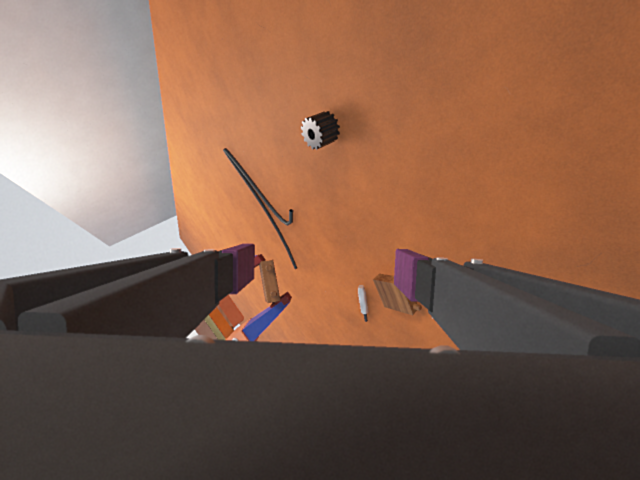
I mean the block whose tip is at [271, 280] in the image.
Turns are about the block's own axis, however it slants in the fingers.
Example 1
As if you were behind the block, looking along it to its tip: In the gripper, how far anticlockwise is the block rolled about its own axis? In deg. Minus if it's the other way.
25

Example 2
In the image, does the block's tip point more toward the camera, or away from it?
Toward

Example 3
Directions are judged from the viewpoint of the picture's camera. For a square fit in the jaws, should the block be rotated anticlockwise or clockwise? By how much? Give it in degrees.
25° anticlockwise

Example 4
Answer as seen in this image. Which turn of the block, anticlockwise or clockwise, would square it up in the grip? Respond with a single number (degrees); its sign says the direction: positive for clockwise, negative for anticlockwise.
-25

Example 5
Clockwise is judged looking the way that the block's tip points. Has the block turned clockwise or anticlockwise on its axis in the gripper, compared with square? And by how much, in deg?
25° anticlockwise
